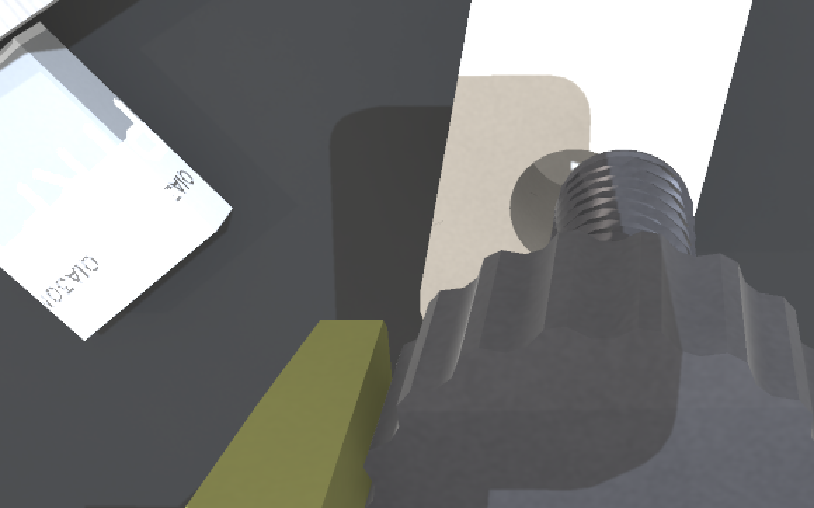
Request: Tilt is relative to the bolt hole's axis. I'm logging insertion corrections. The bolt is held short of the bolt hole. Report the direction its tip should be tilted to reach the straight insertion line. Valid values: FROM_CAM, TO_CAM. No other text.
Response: FROM_CAM
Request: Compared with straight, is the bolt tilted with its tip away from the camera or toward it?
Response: It's tilted with its tip toward the camera.
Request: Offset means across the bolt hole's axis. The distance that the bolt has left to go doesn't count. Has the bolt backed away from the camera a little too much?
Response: No
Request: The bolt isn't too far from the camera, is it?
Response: No, it isn't.
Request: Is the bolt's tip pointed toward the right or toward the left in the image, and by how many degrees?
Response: Toward the right, 2°
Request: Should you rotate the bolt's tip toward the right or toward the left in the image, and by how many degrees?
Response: Toward the left, 2°
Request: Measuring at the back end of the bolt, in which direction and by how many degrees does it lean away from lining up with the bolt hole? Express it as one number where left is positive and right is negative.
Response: +2°
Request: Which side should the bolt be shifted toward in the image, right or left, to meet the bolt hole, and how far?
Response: Left, 6.0 mm
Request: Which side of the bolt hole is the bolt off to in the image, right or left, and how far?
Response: Right, 6.0 mm
